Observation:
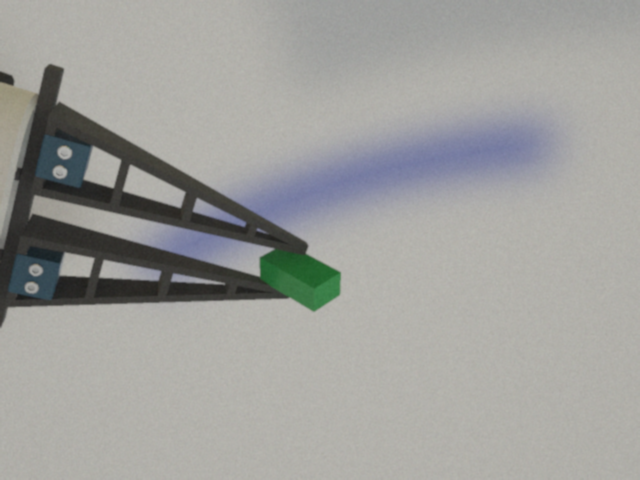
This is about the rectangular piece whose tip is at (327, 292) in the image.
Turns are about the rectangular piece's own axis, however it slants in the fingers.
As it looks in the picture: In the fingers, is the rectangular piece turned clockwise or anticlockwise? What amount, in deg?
Anticlockwise, 23 deg

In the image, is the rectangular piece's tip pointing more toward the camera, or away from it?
Toward
